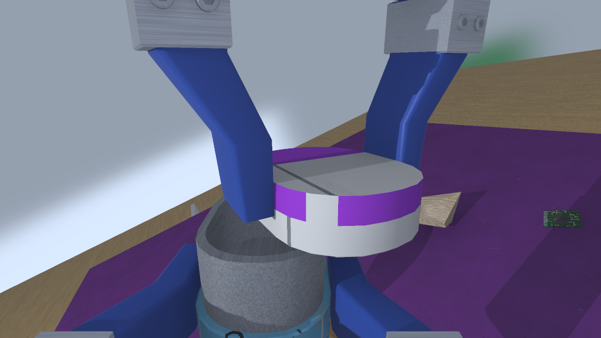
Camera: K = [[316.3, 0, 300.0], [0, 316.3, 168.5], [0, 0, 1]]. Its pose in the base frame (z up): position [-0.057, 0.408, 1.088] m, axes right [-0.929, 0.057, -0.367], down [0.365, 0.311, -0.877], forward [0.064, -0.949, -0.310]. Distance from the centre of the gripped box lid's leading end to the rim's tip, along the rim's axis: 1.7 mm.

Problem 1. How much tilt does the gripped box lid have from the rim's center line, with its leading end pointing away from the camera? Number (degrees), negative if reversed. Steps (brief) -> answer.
If it were straight, the gripped box lid would be seen about 64° from end-on
It's seen about 67° from end-on
Its rear end leans 67 - 64 = 3° farther from the camera, so its leading end points closer to the camera
So: -3
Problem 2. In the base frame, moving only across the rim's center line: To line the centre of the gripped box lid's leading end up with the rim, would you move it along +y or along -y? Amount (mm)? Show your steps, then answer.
Move right ≈ -20.7 mm, along [-0.93, 0.04, -0.37]
Move farther from the camera ≈ 0.2 mm, along [-0.04, -1.00, -0.02]
y: -20.7 × 0.04 + 0.2 × -1.0 = -1.0 mm
So: 1.0 mm -y
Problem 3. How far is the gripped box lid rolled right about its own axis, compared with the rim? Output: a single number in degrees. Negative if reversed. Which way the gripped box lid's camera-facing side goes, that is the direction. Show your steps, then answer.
Across its leading end, its midline runs from (263, 225) to (378, 199)
Matched to the rim, that would run from (258, 211) to (394, 210)
So it's rolled about 29° right
So: 29
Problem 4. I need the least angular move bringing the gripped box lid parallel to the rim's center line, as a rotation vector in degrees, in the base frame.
[-3, 0, -1]
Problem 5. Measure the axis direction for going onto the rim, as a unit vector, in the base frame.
[0.37, 0.00, -0.93]
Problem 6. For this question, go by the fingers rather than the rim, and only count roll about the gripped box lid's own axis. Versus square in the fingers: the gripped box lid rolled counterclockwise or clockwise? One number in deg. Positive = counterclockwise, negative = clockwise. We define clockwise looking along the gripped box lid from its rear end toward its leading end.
0
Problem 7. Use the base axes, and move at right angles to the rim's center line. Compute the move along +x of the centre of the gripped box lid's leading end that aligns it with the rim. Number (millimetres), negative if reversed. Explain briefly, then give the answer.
Move right ≈ -20.7 mm, along [-0.93, 0.04, -0.37]
Move farther from the camera ≈ 0.2 mm, along [-0.04, -1.00, -0.02]
x: -20.7 × -0.93 + 0.2 × -0.04 = 19.2 mm
So: 19.2
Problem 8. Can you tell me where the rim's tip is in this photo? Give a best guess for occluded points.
(265, 215)
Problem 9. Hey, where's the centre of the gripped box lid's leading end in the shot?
(326, 211)
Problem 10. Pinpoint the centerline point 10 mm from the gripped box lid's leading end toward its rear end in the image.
(327, 182)
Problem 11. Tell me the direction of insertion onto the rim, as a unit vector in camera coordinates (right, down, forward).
[0.00, 0.95, 0.31]
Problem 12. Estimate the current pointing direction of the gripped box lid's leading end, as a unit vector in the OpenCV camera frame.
[0.01, 0.97, 0.26]
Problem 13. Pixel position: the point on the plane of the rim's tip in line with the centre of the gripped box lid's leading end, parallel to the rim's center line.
(326, 215)
